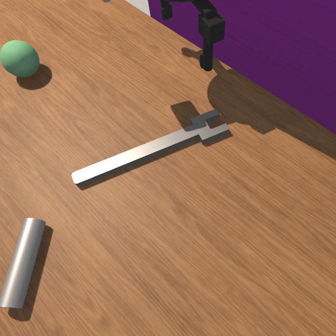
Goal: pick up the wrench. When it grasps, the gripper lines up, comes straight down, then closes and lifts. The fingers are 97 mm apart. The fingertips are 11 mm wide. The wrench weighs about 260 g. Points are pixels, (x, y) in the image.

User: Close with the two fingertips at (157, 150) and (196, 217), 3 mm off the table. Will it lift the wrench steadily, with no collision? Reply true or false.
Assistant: false
